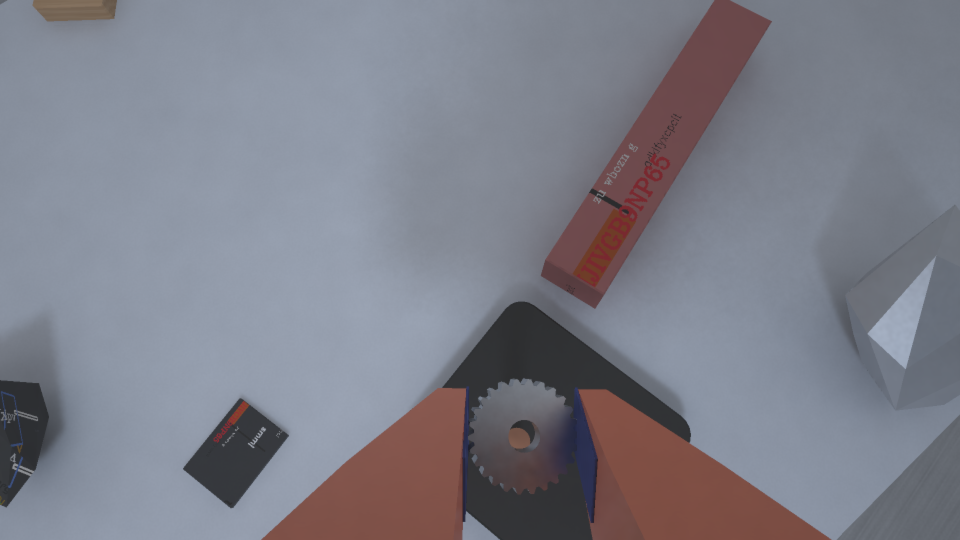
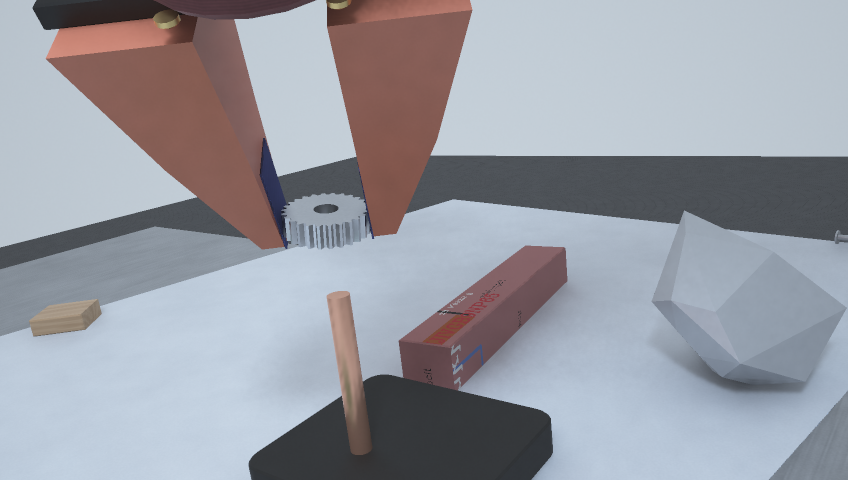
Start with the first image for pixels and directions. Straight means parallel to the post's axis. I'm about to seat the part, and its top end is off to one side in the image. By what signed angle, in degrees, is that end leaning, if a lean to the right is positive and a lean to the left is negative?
6°
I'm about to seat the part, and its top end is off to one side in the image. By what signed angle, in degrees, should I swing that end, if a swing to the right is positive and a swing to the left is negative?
-6°
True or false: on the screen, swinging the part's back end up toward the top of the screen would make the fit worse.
False
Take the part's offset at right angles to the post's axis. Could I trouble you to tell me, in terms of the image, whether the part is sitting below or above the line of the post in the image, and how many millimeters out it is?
Above, 1 mm
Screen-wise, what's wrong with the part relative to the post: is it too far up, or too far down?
It's too far up on the screen.
